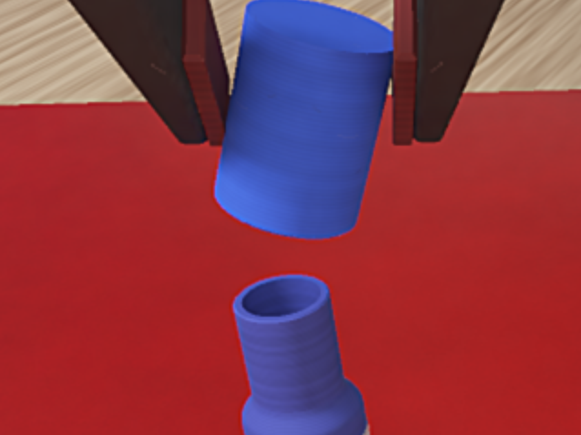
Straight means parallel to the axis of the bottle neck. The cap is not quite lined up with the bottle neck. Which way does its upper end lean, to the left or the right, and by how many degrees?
To the right, 20°
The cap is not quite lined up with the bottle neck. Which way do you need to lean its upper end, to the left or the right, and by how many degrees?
To the left, 20°
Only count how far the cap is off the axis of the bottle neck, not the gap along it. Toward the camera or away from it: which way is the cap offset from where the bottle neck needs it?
Toward
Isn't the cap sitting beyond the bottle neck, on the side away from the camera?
No
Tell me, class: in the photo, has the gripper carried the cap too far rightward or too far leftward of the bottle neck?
It has carried it too far rightward.
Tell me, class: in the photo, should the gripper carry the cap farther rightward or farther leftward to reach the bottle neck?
It should carry it farther leftward.
